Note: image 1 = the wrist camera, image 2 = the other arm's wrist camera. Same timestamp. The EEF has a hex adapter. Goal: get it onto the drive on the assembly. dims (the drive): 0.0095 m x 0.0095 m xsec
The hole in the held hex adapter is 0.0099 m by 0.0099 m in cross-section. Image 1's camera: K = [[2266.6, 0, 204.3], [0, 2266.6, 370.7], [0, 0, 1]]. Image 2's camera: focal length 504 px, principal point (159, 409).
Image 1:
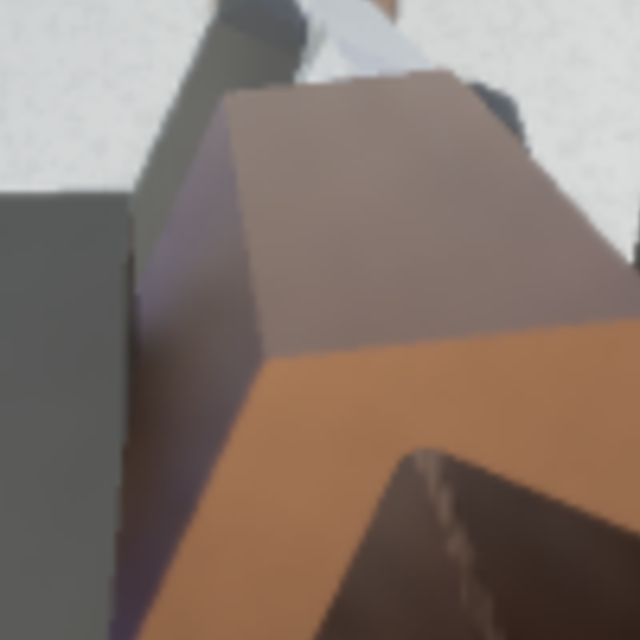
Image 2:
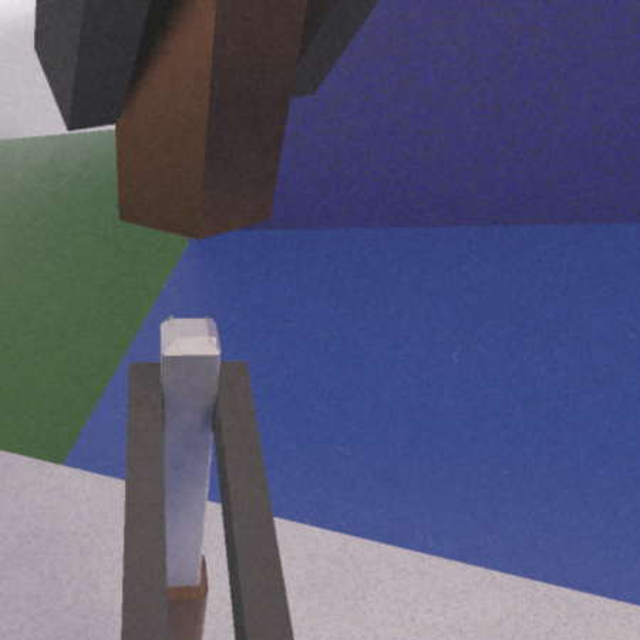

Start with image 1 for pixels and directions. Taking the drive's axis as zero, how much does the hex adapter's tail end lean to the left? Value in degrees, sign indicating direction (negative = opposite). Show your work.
Leading end at (355, 271)
30 mm back along its center line: (422, 457)
If it were straight, that would be at (413, 434)
The difference has a component of 10.2 px to the right
At about 28.67 px/mm, that's 10.2 / 28.67 = 0.4 mm
Its tail end leans asin(0.4 / 30) = 1° that way, so its leading end points to the left
=> -1
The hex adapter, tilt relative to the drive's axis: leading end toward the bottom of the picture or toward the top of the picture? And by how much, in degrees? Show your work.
Leading end at (355, 271)
30 mm back along its center line: (422, 457)
If it were straight, that would be at (413, 434)
The difference has a component of 23.0 px toward the bottom of the picture
At about 27.67 px/mm, that's 23.0 / 27.67 = 0.8 mm
Its tail end leans asin(0.8 / 30) = 2° that way, so its leading end points toward the top of the picture
=> up, 2°
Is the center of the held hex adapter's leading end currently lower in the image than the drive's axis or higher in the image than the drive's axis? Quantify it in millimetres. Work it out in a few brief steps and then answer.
Leading end at (355, 271), drive at (370, 148)
Gap along the axis ≈ 21.2 mm
Pushed straight on, it lands at (330, 200)
Its miss has a component of 51.2 px toward the bottom of the picture
Scale that way ≈ 17.52 px/mm
Offset = 51.2 / 17.52 = 2.9 mm
=> lower, 2.9 mm
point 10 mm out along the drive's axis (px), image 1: (384, 175)
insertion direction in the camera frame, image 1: [0.00, -0.23, 0.97]
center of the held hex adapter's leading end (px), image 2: (191, 204)
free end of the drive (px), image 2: (190, 327)
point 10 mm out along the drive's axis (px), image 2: (192, 271)
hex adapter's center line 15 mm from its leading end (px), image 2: (199, 66)
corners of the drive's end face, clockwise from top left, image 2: (165, 315), (211, 314), (216, 341), (167, 341)
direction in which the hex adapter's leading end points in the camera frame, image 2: [-0.02, 0.72, 0.69]
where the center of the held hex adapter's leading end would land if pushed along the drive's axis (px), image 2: (186, 340)
